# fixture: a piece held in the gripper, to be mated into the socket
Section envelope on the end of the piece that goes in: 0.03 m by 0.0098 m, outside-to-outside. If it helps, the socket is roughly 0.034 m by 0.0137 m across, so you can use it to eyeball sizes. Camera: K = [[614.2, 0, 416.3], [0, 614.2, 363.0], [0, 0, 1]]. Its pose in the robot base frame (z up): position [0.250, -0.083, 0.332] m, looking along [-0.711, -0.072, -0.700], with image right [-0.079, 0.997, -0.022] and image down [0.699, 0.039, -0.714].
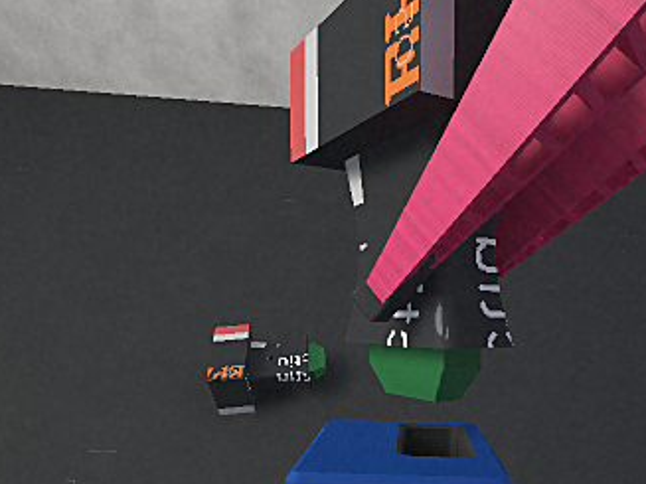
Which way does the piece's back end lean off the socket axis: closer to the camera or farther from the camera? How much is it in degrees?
0°
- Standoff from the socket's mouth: 9.2 mm
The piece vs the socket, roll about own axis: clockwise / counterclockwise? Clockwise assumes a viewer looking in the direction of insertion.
Counterclockwise
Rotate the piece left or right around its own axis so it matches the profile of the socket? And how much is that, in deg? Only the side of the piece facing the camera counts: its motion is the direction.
32° left
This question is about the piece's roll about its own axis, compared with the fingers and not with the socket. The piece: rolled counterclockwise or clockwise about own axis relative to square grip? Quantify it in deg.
28° clockwise
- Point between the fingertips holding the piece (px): (405, 311)
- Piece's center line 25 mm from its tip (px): (421, 279)
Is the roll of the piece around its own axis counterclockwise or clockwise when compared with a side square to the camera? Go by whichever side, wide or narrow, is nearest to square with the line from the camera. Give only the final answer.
Counterclockwise
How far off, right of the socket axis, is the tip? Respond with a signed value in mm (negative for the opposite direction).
-3.0
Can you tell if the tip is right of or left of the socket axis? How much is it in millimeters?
3.0 mm left
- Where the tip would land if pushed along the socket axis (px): (419, 437)
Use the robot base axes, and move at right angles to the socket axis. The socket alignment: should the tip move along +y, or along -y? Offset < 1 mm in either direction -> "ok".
+y
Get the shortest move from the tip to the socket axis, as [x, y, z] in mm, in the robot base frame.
[-0.3, 3.0, -0.2]
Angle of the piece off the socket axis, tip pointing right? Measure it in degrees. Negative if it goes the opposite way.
2
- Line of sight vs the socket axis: 79°
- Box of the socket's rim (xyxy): [401, 423, 473, 456]
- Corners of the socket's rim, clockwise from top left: (402, 423), (458, 425), (473, 456), (401, 454)
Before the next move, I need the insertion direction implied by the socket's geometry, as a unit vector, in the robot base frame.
[0.65, 0.00, -0.76]
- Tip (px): (421, 395)
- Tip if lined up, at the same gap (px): (435, 396)
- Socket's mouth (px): (433, 438)
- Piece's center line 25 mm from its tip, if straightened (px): (425, 279)
